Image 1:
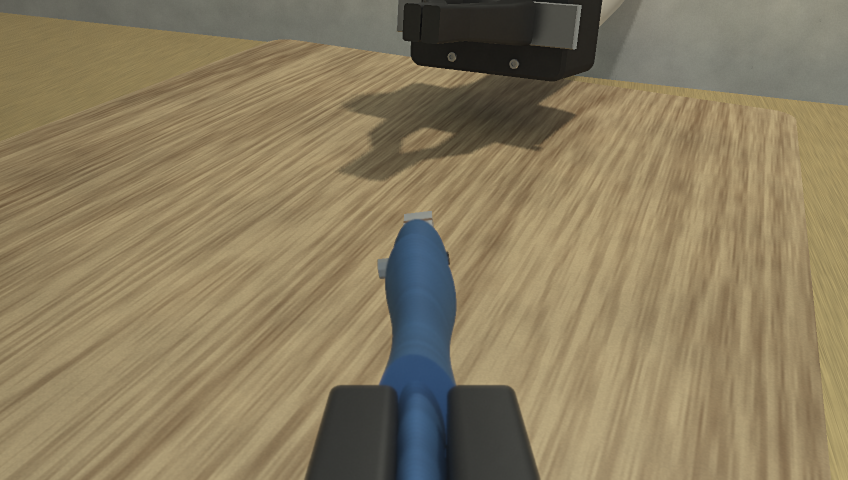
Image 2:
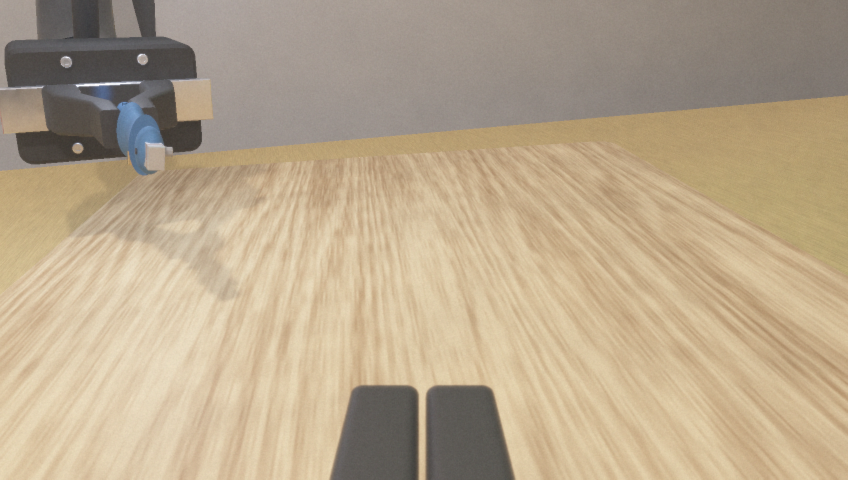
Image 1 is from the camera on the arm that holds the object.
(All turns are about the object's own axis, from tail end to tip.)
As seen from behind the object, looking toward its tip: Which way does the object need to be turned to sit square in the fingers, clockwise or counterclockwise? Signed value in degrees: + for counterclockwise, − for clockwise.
-7.3
